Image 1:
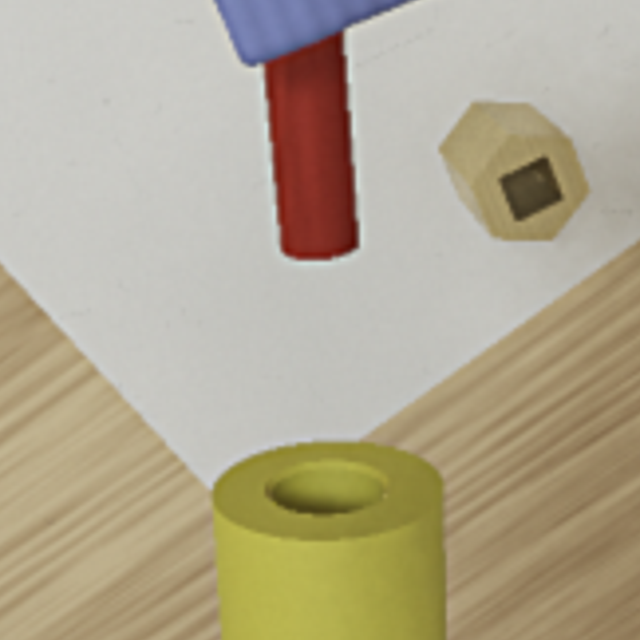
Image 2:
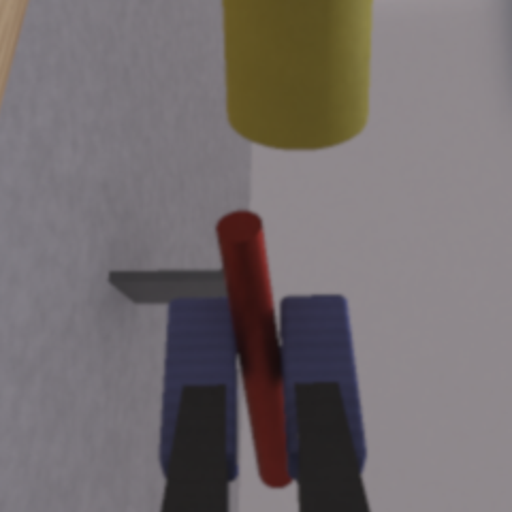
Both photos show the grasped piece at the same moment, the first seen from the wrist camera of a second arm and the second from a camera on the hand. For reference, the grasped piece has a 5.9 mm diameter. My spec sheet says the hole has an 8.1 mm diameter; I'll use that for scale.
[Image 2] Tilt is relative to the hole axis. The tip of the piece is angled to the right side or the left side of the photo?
It is angled to the left side.
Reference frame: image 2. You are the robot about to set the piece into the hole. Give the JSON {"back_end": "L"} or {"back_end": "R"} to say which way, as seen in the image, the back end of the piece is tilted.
{"back_end": "R"}
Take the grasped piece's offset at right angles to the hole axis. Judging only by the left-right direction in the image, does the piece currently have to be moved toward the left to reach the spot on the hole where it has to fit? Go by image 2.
No
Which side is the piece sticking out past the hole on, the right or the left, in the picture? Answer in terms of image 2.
left
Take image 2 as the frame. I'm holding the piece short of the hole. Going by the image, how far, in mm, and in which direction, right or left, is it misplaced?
7.2 mm, left
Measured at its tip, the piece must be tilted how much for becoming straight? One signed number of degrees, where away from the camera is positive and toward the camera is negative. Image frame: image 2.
+2°
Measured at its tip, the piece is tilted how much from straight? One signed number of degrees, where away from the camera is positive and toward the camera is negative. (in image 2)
-2°
